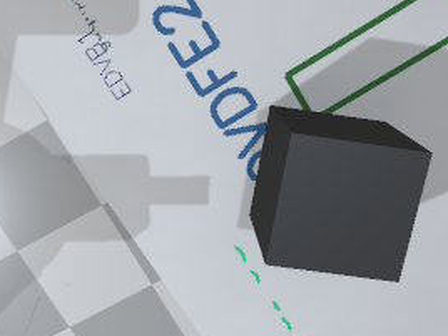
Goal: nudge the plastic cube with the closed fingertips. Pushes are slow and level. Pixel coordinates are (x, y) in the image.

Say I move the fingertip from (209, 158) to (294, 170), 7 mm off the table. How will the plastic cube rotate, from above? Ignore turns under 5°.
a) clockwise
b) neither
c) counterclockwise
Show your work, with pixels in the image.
In the image, it goes mostly right.
The center of mass is at (330, 187). Projected to the push's height, it's at (319, 173).
The push's line passes through the center of mass.
Pushing right, through the center of mass, slides it with almost no turn.
Answer: b
